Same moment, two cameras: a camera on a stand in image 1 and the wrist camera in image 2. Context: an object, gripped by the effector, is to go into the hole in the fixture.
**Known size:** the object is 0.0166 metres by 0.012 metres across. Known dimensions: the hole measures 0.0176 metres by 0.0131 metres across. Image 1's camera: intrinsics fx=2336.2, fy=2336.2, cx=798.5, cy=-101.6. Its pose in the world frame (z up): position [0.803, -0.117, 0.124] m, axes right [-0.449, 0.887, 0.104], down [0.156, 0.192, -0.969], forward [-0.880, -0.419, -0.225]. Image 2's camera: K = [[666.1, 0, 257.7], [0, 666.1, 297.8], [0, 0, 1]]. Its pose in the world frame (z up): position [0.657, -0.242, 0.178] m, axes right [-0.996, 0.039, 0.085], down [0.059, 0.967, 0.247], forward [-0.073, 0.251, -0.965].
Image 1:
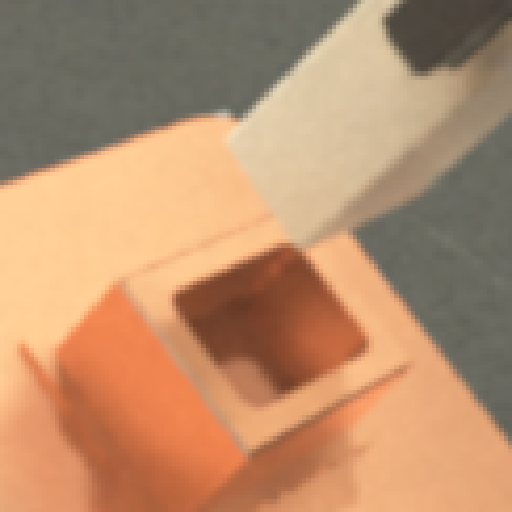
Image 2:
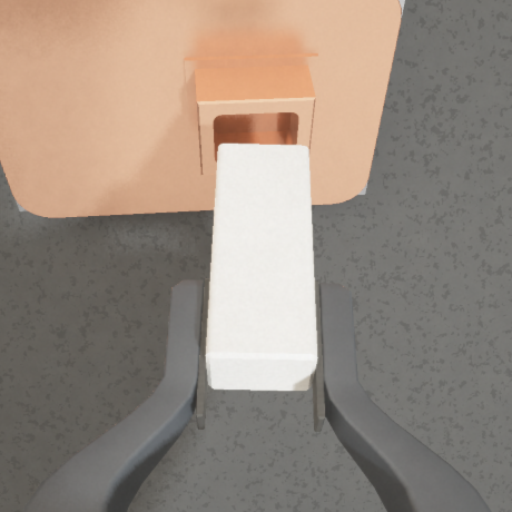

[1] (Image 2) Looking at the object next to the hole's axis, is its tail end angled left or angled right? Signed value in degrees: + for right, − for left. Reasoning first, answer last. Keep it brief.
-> Tip at (262, 165)
30 mm back along its center line: (261, 299)
If it were straight, that would be at (280, 290)
The difference has a component of 20.1 px left
At about 6.12 px/mm, that's 20.1 / 6.12 = 3.3 mm
Its tail end leans asin(3.3 / 30) = 6° that way, so its tip points right
Final answer: -6
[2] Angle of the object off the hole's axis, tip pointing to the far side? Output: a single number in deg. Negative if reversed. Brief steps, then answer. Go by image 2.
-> If it were straight, the object would be seen about 42° from end-on
It's seen about 46° from end-on
Its tail end leans 46 - 42 = 4° to the far side, so its tip points to the near side
Final answer: -4
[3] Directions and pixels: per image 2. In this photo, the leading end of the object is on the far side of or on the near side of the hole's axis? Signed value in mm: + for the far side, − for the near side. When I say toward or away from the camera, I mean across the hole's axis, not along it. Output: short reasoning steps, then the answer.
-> Image 2: tip at (262, 165), hole at (255, 139)
Image 1: tip at (323, 169), hole at (273, 322)
Let g be the gap along the axis, d the offset away from image 2's camera, and s the offset to the right in image 2
s ≈ 0.6 mm
In image 2 it looks 4.9 mm out along the axis: 0.64 g + 0.77 d = 4.9
In image 1 it looks -6.1 mm across the axis (right is positive): 0.99 d + 0.12 s = -6.1
Solving: g = 15.2 mm, d = -6.2 mm
Final answer: -6.2
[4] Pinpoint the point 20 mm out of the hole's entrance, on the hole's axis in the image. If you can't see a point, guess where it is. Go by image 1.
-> (397, 192)
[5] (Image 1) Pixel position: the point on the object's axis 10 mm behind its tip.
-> (384, 110)
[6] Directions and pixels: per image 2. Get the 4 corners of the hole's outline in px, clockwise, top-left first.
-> (212, 115), (299, 111), (295, 161), (214, 164)
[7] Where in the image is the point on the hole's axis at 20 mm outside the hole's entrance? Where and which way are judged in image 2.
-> (265, 206)
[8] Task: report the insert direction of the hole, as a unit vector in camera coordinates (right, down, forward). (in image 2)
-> [-0.09, -0.79, 0.60]
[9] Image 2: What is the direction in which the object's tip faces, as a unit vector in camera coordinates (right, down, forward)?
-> [0.01, -0.84, 0.54]
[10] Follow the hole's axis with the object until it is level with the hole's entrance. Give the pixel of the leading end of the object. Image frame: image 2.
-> (255, 114)
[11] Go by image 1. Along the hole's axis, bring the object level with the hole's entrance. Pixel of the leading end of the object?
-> (231, 268)
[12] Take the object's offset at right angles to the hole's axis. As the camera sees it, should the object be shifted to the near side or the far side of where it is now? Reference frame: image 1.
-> the near side
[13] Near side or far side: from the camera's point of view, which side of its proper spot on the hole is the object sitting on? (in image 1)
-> Far side
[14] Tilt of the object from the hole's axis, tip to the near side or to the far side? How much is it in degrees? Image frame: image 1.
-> 7° to the far side
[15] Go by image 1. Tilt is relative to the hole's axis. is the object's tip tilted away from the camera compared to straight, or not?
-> yes
